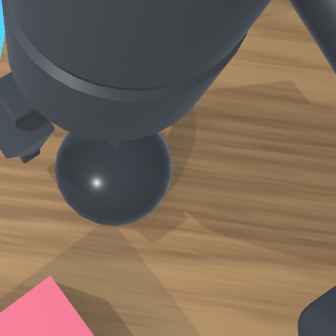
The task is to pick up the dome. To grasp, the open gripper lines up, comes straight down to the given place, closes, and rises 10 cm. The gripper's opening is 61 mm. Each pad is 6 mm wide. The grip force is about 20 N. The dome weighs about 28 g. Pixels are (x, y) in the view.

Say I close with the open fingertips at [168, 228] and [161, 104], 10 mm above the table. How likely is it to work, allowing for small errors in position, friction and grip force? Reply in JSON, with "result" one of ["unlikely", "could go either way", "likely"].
{"result": "unlikely"}
